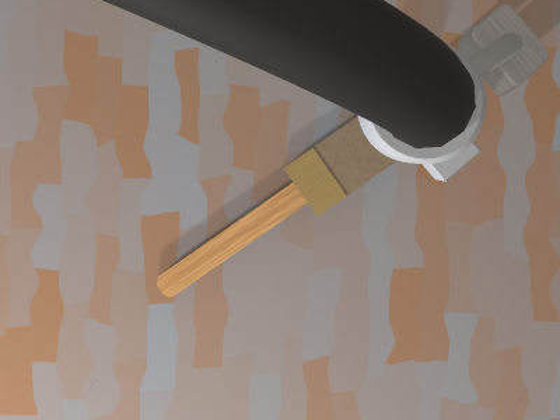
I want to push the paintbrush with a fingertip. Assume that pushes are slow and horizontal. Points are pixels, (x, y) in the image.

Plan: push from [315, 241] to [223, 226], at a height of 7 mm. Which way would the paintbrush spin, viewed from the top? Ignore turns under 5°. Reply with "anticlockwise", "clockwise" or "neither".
clockwise
